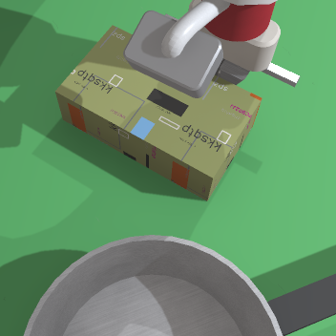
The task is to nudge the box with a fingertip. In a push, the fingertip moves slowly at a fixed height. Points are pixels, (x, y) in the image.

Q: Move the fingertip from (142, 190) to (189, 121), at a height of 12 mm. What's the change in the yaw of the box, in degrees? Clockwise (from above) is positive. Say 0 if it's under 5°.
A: -19
